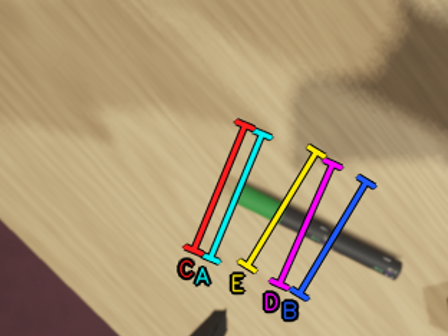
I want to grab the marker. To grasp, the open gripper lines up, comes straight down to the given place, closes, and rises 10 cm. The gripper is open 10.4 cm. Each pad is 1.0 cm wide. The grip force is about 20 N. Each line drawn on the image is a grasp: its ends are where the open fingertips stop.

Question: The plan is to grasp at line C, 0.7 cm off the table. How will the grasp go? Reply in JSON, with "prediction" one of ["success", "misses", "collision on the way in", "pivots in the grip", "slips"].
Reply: {"prediction": "misses"}
